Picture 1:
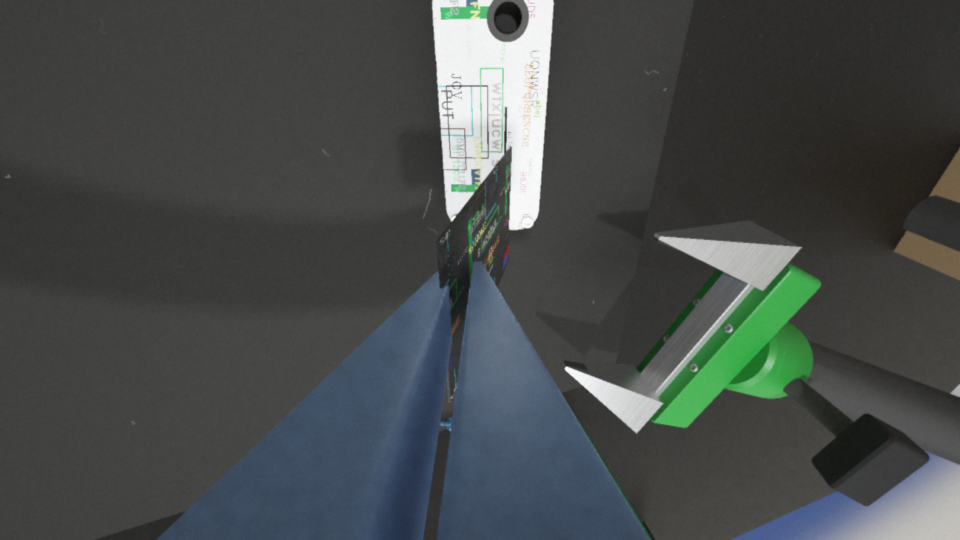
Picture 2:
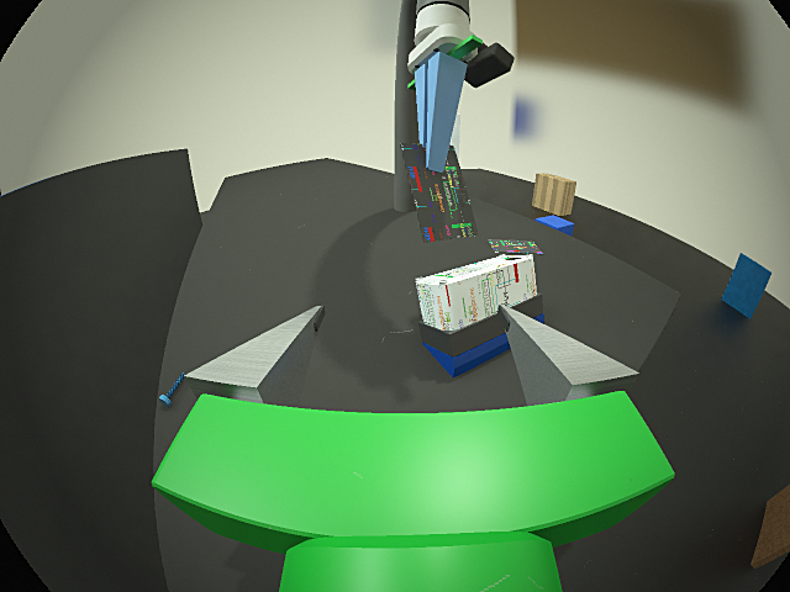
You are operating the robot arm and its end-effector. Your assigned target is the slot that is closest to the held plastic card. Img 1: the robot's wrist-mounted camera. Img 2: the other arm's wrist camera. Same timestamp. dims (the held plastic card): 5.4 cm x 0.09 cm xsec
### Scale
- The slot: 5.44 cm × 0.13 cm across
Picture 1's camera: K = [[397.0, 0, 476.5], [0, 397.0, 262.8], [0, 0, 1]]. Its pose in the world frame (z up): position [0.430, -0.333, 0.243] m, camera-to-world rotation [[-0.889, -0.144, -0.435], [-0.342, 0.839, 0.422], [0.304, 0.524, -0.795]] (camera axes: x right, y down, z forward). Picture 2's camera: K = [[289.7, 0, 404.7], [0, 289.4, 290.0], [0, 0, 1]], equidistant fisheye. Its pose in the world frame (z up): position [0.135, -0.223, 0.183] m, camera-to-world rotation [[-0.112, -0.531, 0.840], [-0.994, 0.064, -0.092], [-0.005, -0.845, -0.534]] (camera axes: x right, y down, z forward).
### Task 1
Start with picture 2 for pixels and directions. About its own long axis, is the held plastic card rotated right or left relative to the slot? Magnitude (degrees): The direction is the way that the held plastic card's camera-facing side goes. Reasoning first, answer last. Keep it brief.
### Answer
Across its tip, its midline runs from (425, 242) to (476, 235)
Matched to the slot, that would run from (425, 242) to (476, 235)
So it's rolled about 0°
Answer: 0°
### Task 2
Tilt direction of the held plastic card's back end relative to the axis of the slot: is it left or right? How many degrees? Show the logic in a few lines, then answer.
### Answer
Tip at (452, 238)
50 mm back along its center line: (438, 181)
If it were straight, that would be at (440, 178)
The difference has a component of 3.3 px left
At about 1.23 px/mm, that's 3.3 / 1.23 = 2.7 mm
Its back end leans asin(2.7 / 50) = 3° that way, so its tip points right
Answer: Left, 3°
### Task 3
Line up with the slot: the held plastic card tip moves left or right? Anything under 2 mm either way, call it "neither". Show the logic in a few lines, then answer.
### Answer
Tip at (452, 238), slot at (465, 273)
Gap along the axis ≈ 30.7 mm
Pushed straight in, it lands at (459, 275)
Its miss has a component of 6.3 px left
Scale that way ≈ 1.2 px/mm
Offset = 6.3 / 1.2 = 5.2 mm
Answer: Right
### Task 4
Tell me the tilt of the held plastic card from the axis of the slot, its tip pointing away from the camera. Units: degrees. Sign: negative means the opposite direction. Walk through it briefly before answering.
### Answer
If it were straight, the held plastic card would be seen about 87° from end-on
It's seen about 97° from end-on
Its back end leans 97 - 87 = 10° farther from the camera, so its tip points closer to the camera
Answer: -10
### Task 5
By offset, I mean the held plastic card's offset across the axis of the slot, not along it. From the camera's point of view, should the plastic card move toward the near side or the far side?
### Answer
Toward the far side.
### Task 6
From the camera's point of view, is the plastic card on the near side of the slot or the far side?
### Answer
The near side.
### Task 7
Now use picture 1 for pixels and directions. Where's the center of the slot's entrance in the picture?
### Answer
(504, 164)
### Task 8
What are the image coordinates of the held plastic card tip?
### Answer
(509, 208)
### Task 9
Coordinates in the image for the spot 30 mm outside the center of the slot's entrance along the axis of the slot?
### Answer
(502, 188)
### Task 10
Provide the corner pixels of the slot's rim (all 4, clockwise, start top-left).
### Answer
(504, 108), (507, 108), (505, 212), (502, 212)
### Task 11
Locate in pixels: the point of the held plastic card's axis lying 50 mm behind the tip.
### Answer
(479, 264)
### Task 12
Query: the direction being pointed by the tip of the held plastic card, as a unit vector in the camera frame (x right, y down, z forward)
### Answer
[0.26, -0.49, 0.83]
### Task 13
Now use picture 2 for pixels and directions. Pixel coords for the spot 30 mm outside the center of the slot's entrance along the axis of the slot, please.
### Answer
(459, 238)
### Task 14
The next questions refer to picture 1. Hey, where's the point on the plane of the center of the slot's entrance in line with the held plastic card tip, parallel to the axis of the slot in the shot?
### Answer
(511, 181)
